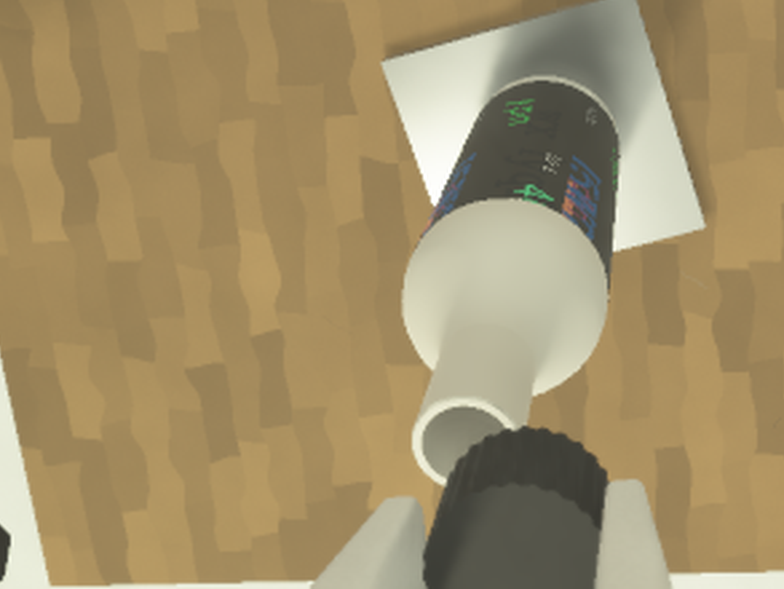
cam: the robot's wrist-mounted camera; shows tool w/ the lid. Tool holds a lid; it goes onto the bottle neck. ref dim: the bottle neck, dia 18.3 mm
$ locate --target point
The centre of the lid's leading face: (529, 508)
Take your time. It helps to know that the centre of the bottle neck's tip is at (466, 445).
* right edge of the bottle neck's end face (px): (520, 456)
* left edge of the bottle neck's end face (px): (411, 434)
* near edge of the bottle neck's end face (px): (476, 398)
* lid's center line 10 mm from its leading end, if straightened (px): (519, 567)
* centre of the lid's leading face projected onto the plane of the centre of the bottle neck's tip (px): (543, 423)

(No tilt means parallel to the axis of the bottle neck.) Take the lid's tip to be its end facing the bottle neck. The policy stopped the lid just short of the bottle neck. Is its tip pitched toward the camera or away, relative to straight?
Its tip is pitched away from the camera.

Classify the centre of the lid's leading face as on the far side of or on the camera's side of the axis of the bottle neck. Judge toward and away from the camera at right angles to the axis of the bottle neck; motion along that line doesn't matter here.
camera's side
